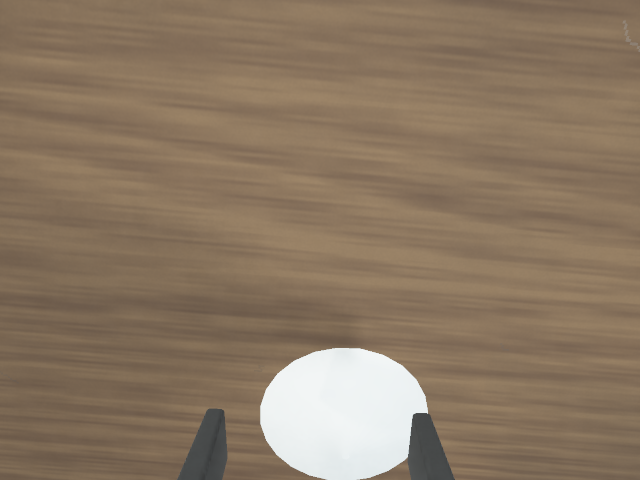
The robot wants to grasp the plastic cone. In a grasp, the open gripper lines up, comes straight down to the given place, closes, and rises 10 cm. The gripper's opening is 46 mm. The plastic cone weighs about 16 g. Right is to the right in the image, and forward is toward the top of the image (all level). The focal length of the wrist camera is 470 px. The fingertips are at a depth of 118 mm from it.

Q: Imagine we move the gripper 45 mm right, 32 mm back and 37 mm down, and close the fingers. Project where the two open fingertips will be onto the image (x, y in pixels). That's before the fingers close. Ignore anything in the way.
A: (383, 429) and (516, 431)

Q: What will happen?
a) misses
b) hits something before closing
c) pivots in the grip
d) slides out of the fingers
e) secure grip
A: b
